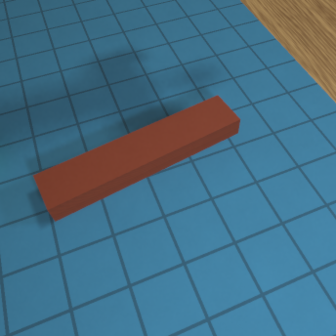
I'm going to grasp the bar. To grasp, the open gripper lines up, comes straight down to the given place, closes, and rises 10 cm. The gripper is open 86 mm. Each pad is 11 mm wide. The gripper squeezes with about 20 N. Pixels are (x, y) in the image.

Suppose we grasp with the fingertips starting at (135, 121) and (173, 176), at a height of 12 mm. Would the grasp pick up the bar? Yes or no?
Yes
